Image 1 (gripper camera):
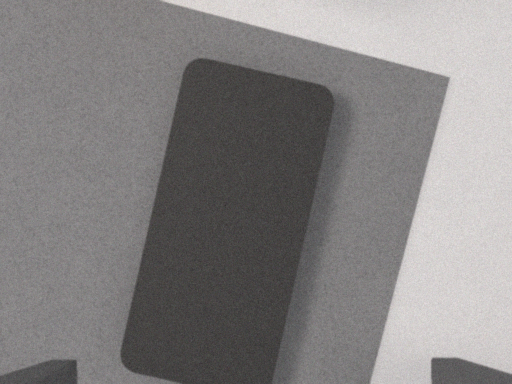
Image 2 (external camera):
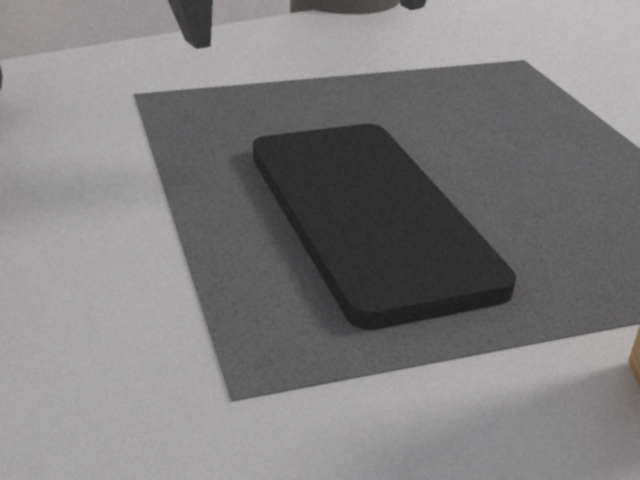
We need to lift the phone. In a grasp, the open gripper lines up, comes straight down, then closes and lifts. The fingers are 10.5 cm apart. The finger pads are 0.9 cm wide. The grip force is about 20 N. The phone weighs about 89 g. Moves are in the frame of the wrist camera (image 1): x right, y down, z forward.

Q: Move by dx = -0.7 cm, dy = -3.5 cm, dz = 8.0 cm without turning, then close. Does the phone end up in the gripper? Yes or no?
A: Yes
